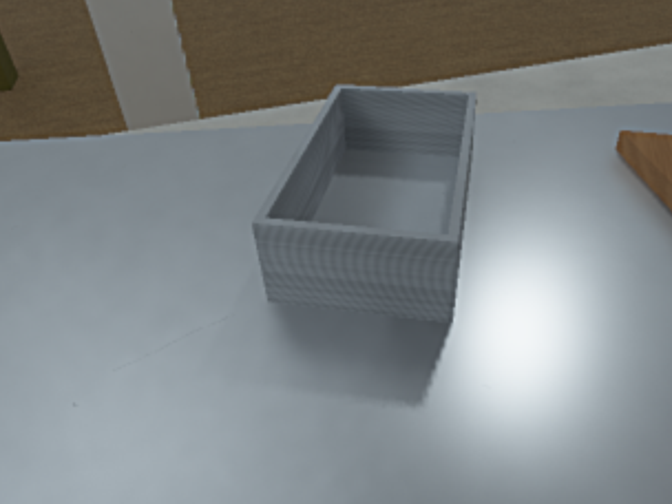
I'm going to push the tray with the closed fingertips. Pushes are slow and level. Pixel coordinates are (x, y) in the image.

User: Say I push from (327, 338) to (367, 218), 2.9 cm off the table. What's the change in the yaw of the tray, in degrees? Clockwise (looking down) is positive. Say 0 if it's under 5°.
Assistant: 0
